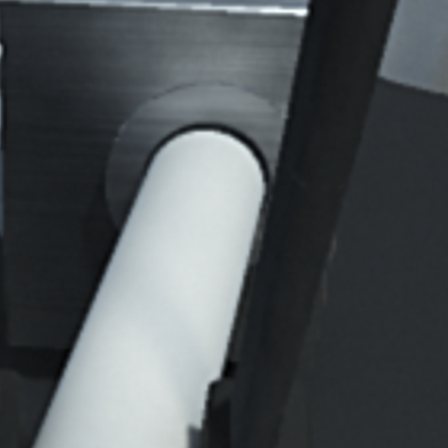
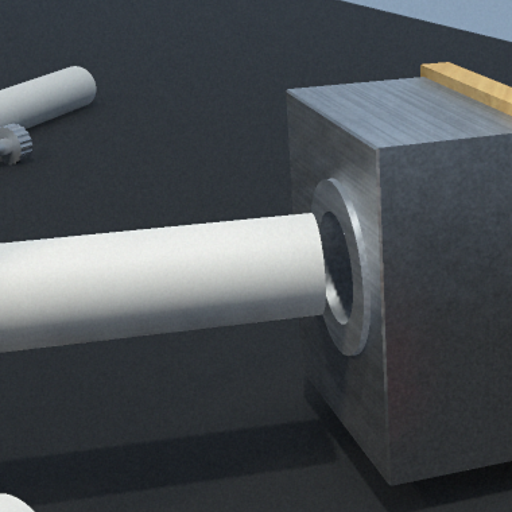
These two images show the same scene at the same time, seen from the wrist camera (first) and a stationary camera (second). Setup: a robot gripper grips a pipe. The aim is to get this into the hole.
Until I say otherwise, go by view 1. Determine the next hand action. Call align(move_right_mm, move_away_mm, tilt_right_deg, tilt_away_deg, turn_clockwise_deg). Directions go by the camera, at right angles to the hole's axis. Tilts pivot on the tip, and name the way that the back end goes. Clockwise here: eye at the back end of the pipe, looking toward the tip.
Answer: align(0.1, 1.2, 6, 0, 0)
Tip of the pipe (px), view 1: [204, 188]
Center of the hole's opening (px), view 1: [205, 186]
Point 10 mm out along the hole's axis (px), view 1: [203, 215]
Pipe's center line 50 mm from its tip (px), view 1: [147, 364]
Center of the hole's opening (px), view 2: [335, 267]
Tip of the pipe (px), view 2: [316, 263]
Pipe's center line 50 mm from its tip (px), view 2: [20, 295]
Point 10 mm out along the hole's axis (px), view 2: [280, 275]
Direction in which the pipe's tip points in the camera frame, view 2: [0.96, -0.10, 0.25]
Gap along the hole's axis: 3 mm
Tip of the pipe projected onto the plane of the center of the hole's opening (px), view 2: [334, 261]
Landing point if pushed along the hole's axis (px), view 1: [205, 178]
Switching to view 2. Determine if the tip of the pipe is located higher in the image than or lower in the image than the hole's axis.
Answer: Higher
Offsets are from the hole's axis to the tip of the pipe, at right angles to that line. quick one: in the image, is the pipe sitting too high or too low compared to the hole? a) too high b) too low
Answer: a
